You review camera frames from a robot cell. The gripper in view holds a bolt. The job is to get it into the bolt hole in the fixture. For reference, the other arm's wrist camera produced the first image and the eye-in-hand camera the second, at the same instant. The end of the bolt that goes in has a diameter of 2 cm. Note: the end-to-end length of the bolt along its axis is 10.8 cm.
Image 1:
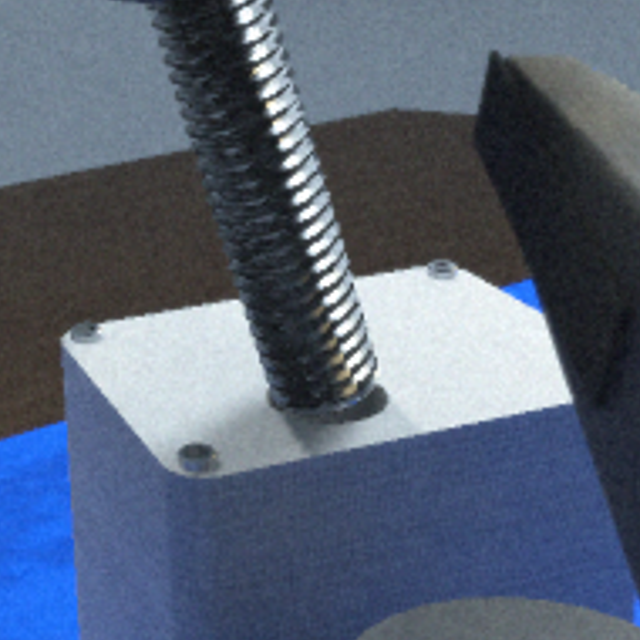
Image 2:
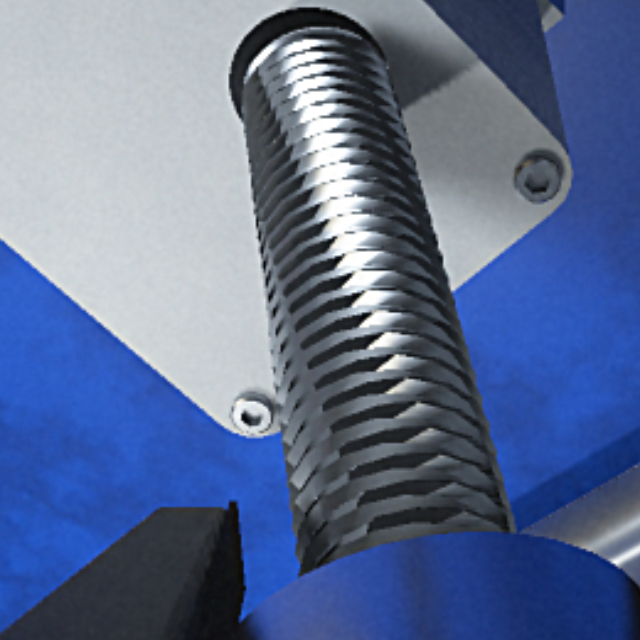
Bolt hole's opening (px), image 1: (326, 396)
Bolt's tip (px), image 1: (325, 385)
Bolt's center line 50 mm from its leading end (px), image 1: (247, 128)
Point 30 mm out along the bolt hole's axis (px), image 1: (325, 234)
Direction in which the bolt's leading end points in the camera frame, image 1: [0.32, 0.90, 0.29]
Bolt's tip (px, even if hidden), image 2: (316, 89)
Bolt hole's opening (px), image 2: (309, 83)
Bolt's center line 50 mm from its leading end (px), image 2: (365, 339)
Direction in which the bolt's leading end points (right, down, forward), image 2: [-0.17, -0.76, 0.63]
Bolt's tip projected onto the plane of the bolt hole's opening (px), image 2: (318, 83)
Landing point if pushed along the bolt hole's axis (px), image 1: (325, 399)
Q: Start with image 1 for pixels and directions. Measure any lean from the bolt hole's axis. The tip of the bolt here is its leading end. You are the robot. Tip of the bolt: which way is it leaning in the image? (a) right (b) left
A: a
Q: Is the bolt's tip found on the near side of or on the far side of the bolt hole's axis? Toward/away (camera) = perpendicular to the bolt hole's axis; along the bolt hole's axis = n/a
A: Near side
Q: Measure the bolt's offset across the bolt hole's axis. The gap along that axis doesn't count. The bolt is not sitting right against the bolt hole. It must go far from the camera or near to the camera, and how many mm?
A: Far from the camera, by 1 mm.
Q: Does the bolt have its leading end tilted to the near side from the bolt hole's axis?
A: No
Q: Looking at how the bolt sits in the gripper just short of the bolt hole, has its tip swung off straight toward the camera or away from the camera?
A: Its tip has swung 7° away from the camera.
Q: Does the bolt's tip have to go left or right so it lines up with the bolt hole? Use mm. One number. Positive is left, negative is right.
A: 0
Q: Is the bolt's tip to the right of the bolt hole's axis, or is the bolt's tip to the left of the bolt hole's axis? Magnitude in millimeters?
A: 0 mm
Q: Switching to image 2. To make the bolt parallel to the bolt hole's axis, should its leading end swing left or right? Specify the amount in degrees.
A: Right, 13 degrees
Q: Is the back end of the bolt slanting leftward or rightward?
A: It slants rightward.
